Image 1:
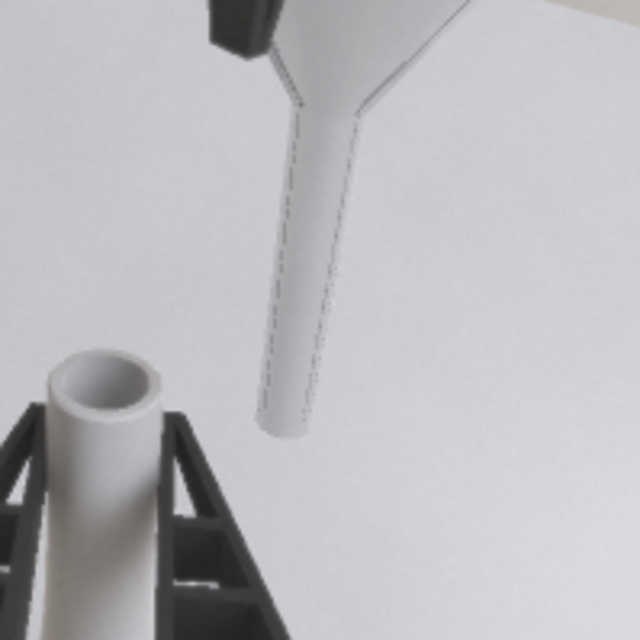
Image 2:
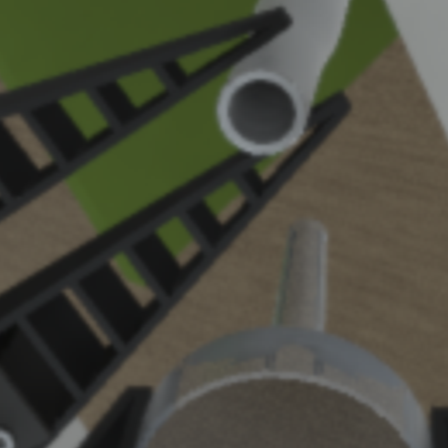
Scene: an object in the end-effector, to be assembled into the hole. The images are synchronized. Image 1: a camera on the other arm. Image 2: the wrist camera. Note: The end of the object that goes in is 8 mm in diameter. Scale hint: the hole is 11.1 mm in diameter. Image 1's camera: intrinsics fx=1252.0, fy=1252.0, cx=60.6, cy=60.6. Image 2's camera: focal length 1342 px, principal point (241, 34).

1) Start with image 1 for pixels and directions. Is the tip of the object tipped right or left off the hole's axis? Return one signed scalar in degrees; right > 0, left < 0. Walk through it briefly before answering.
Tip at (282, 421)
50 mm back along its center line: (341, 26)
If it were straight, that would be at (320, 30)
The difference has a component of 21.7 px right
At about 9.75 px/mm, that's 21.7 / 9.75 = 2.2 mm
Its back end leans asin(2.2 / 50) = 3° that way, so its tip points left
Final answer: -3
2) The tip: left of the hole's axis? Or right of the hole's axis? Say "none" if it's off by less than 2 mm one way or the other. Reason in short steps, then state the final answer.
Tip at (282, 421), hole at (105, 381)
Gap along the axis ≈ 0.3 mm
Pushed straight in, it lands at (282, 424)
Its miss has a component of 179.2 px right
Scale that way ≈ 8.25 px/mm
Offset = 179.2 / 8.25 = 21.7 mm
Final answer: Right
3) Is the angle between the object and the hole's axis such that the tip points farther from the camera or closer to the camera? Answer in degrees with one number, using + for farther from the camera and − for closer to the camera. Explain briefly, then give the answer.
Tip at (282, 421)
50 mm back along its center line: (341, 26)
If it were straight, that would be at (320, 30)
The difference has a component of 5.7 px farther from the camera
At about 3.44 px/mm, that's 5.7 / 3.44 = 1.7 mm
Its back end leans asin(1.7 / 50) = 2° that way, so its tip points closer to the camera
Final answer: -2
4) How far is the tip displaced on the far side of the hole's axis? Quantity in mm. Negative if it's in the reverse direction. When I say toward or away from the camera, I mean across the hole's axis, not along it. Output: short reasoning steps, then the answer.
Image 1: tip at (282, 421), hole at (105, 381)
Image 2: tip at (307, 235), hole at (261, 112)
Let g be the gap along the axis, d the offset away from image 1's camera, and s the offset to the right in image 1
s ≈ 21.7 mm
In image 1 it looks -3.8 mm out along the axis: 0.8 g + 0.6 d - 0.05 s = -3.8
In image 2 it looks 16.1 mm out along the axis: 0.34 g - 0.75 d + 0.56 s = 16.1
Solving: g = 0.4 mm, d = -5.1 mm
Final answer: -5.1
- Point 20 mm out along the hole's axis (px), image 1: (109, 242)
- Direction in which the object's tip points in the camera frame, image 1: [-0.06, 0.93, 0.36]
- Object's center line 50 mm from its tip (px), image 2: (290, 402)
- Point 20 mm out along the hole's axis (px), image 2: (244, 155)
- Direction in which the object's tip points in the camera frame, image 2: [0.09, -0.28, 0.95]
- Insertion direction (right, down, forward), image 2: [0.14, -0.26, 0.95]
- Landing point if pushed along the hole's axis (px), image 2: (307, 235)
